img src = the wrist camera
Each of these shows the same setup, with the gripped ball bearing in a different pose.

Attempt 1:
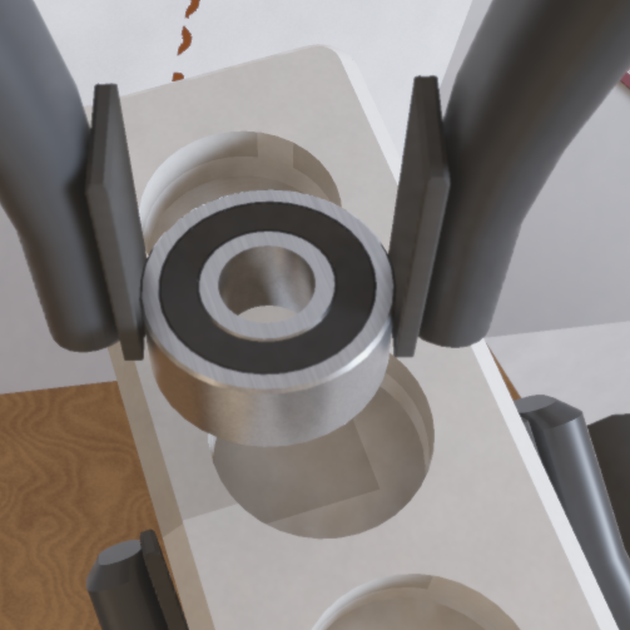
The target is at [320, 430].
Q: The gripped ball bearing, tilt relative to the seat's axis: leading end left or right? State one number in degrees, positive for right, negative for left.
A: 1
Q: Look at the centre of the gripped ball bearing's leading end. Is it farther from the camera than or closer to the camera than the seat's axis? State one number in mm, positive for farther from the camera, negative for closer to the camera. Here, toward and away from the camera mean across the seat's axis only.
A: 3

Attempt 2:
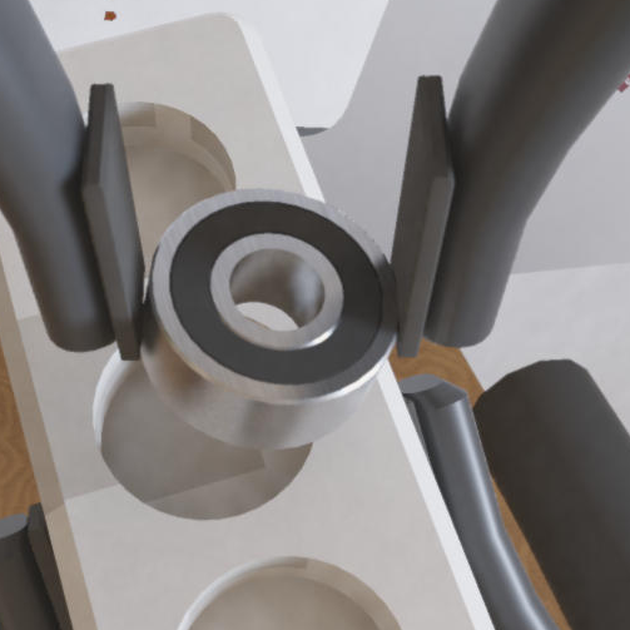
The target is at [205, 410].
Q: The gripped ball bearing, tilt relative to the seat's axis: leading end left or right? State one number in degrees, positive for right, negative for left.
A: -9
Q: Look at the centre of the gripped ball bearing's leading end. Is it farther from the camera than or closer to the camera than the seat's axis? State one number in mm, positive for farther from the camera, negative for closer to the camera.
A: 3

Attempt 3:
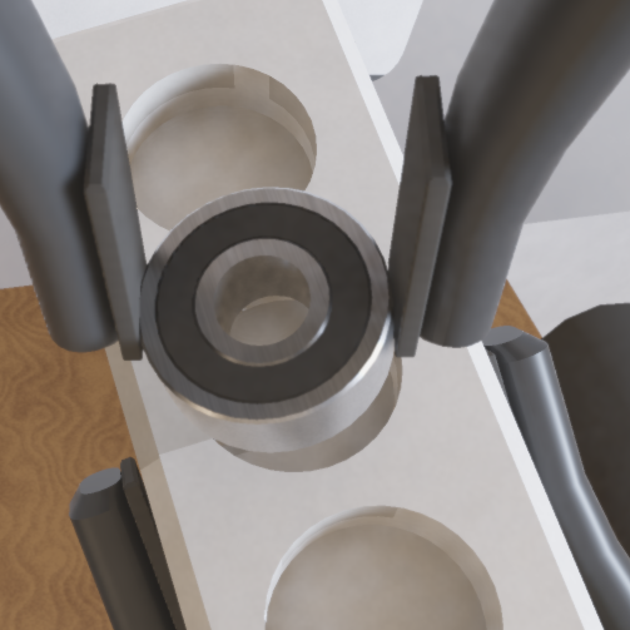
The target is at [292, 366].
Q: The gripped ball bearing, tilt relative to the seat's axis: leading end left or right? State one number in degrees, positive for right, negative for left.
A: 7
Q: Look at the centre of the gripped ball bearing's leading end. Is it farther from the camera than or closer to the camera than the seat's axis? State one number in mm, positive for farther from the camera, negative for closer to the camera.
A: -2

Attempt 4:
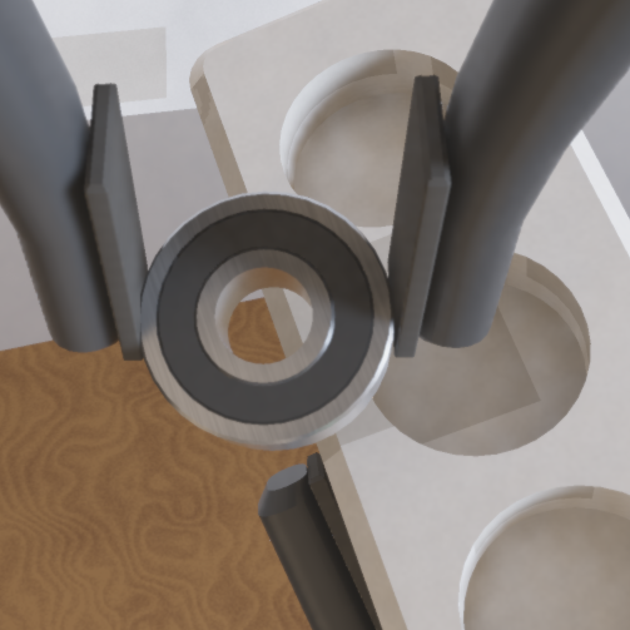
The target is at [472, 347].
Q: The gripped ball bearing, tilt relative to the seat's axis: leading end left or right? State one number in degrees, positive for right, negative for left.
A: -3

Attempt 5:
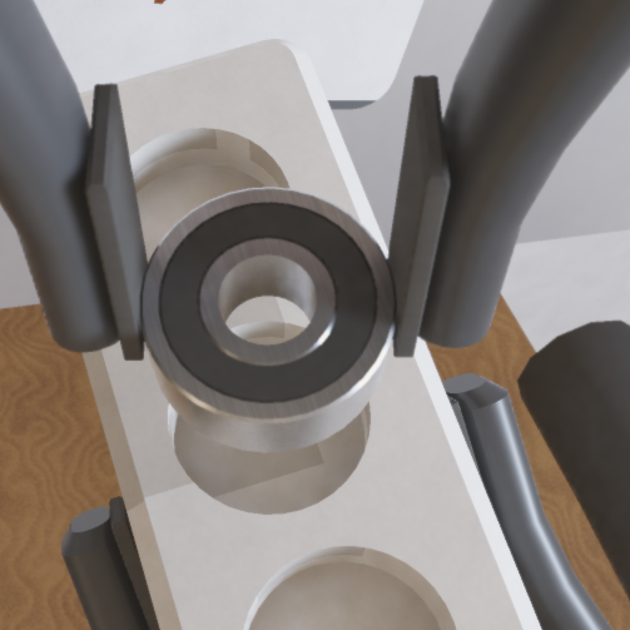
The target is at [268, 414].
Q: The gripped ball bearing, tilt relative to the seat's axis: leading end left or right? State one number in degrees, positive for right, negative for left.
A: 0
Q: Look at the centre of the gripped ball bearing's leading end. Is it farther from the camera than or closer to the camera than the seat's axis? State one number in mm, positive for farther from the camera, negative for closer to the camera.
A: 0

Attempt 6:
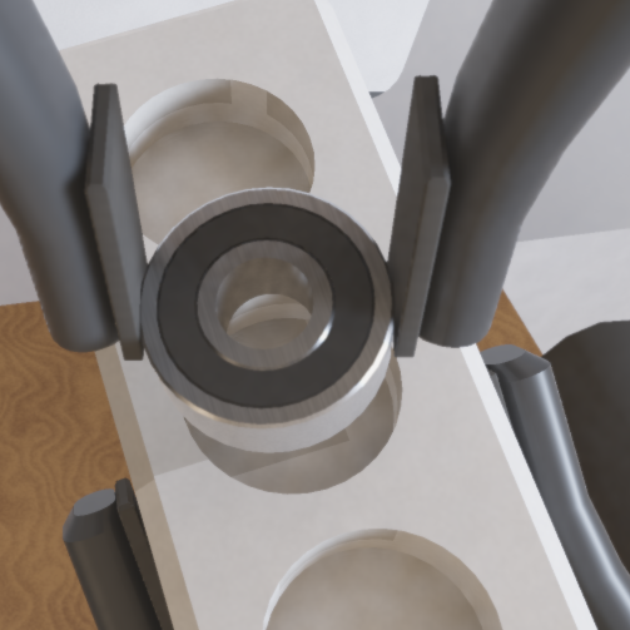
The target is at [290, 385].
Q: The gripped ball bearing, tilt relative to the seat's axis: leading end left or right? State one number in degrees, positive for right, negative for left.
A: 4
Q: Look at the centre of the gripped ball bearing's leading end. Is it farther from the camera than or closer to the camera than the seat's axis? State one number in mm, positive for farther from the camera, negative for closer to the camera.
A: 1

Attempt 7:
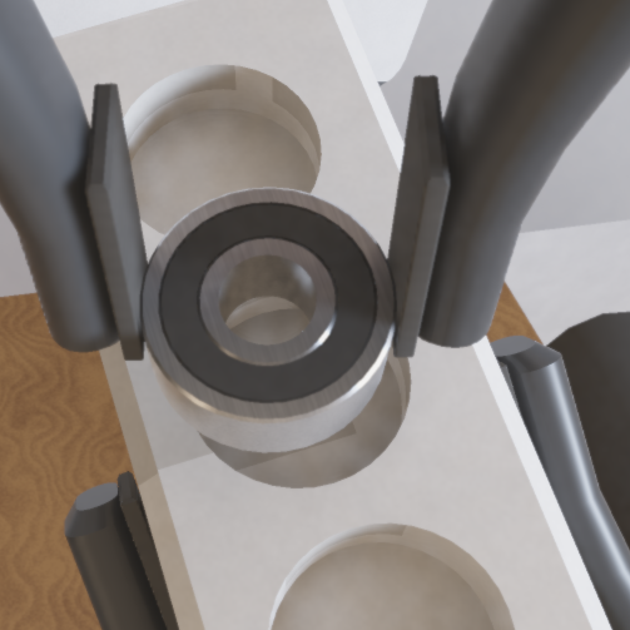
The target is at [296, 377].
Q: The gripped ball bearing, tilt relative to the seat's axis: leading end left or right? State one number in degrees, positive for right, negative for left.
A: 0
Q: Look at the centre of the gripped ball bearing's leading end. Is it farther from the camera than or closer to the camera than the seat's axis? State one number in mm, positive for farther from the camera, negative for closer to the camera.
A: 1

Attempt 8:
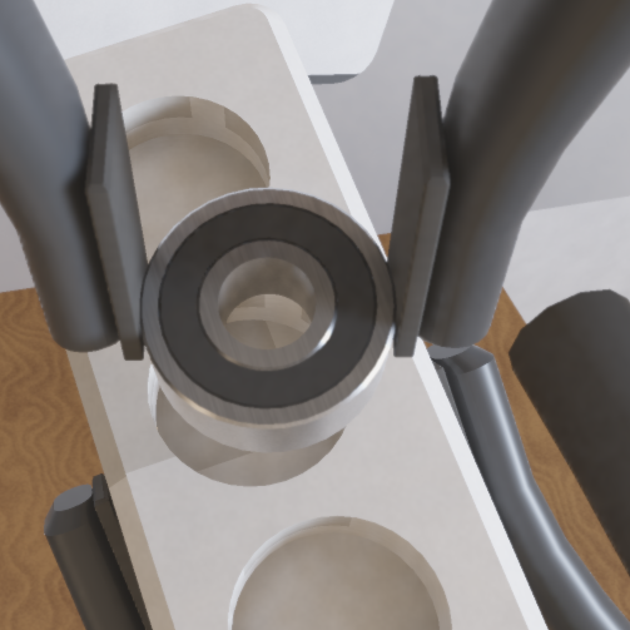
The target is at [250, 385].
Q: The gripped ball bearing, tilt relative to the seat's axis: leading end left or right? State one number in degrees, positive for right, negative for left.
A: 1
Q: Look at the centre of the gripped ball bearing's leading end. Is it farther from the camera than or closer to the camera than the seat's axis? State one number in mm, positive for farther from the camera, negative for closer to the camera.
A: -2
